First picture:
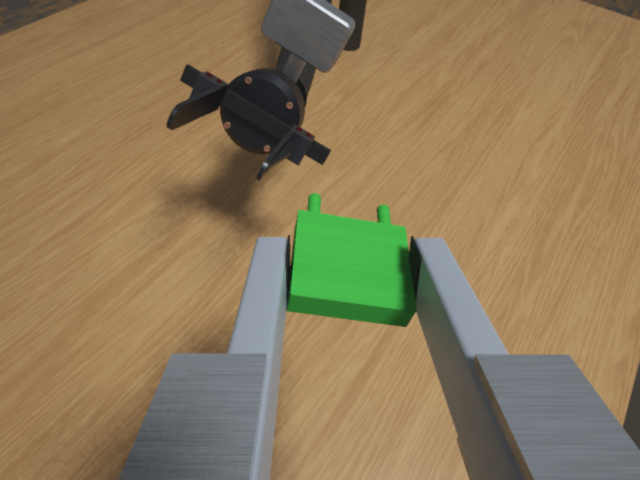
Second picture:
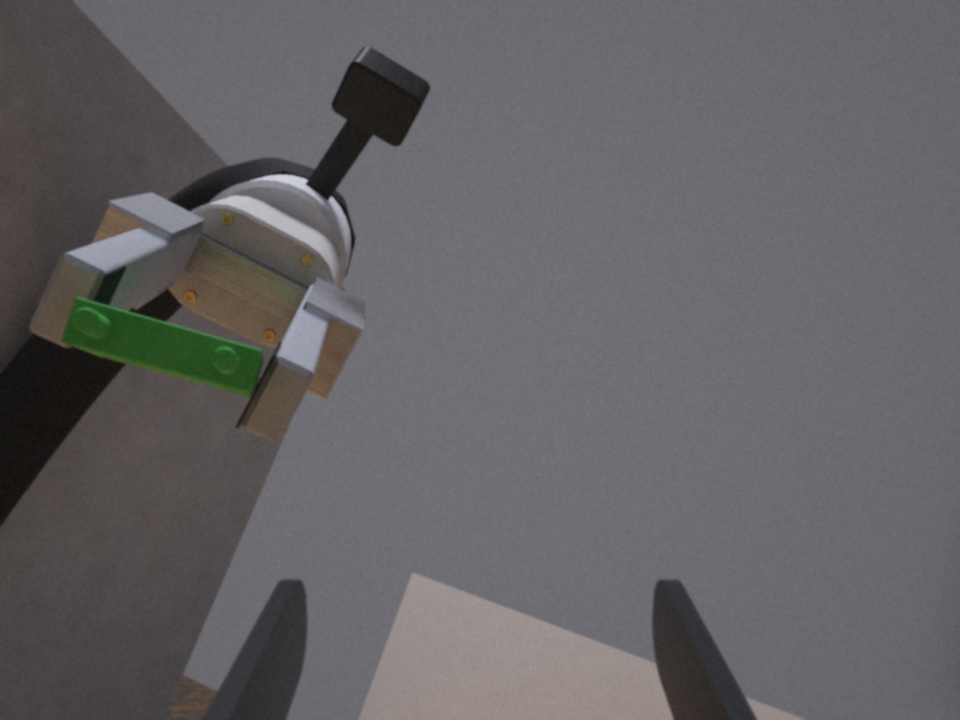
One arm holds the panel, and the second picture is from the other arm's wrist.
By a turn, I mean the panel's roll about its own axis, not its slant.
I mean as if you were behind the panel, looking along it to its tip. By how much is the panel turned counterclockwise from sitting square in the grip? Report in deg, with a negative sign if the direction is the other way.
-10
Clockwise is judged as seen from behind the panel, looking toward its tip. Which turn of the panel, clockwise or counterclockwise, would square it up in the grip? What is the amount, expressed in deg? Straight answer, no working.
Counterclockwise, 10°
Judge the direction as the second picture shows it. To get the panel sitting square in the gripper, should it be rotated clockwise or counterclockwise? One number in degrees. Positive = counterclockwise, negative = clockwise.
-10
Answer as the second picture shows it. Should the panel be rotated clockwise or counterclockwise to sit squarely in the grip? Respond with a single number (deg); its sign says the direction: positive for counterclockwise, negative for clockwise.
-10
